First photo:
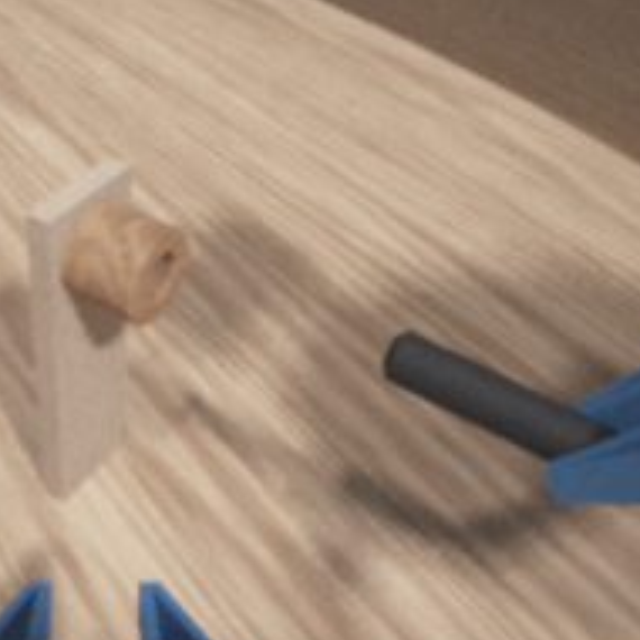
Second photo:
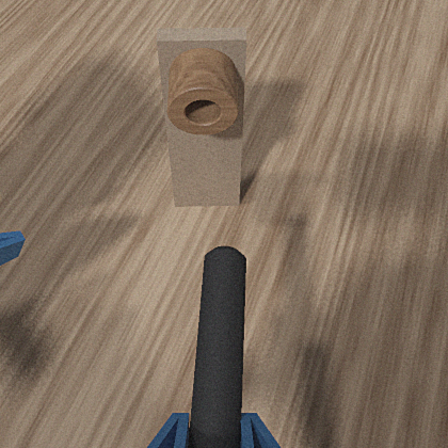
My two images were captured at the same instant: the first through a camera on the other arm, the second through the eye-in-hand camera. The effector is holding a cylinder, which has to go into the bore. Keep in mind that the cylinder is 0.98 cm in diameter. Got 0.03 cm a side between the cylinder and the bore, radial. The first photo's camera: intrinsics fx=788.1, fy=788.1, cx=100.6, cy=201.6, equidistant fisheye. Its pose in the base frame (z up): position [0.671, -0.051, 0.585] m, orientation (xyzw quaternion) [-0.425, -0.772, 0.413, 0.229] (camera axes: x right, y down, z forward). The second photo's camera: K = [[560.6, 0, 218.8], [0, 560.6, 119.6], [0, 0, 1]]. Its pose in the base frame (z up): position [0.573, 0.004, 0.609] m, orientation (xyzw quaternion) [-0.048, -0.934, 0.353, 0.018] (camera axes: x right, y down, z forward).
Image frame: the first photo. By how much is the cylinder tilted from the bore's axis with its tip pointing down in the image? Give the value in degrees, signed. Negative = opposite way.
-3

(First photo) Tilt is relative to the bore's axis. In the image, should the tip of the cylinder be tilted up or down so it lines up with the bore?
down

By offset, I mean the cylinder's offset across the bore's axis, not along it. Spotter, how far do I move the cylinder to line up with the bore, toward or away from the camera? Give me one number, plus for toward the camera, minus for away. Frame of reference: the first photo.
+2.9 mm

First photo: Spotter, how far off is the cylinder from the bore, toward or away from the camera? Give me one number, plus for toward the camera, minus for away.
-2.9 mm

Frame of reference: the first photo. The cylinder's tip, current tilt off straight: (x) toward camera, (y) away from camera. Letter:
y

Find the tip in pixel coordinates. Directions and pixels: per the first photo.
(390, 351)

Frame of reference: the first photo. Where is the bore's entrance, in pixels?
(161, 278)

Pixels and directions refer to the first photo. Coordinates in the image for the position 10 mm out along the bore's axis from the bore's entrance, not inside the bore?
(205, 298)

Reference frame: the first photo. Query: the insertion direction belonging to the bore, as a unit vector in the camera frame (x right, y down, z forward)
[-0.80, -0.33, 0.50]

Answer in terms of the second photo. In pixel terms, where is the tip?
(225, 252)

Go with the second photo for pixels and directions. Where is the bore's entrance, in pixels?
(202, 113)

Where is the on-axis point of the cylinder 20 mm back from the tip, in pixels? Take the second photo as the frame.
(220, 339)

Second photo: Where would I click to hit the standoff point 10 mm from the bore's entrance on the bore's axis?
(203, 140)

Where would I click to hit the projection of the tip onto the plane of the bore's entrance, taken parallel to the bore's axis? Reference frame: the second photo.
(221, 109)

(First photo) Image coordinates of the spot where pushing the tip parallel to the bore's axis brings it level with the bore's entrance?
(176, 259)

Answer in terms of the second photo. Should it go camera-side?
No.

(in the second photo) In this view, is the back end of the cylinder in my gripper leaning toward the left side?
Yes

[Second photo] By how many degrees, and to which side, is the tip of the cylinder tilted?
5° to the right
